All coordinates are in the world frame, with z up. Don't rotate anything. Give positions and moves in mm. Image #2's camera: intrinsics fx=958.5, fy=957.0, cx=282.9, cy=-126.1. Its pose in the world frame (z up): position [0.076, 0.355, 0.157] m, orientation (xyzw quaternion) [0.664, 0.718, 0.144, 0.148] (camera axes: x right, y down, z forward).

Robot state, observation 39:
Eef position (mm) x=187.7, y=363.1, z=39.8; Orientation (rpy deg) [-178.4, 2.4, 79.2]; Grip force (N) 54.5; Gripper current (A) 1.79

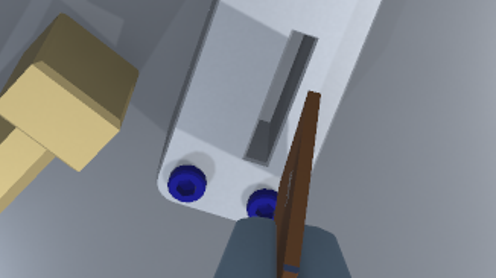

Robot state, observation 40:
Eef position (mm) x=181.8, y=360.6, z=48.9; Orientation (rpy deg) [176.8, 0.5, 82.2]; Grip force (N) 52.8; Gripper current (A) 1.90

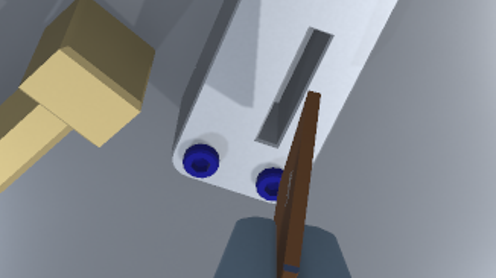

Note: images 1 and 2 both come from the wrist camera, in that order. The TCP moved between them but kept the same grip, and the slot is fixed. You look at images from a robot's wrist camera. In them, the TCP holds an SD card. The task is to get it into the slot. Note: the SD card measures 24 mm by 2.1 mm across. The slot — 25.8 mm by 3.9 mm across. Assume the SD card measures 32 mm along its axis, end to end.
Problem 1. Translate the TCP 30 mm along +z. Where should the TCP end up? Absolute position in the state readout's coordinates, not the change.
x=181.8, y=360.6, z=78.9
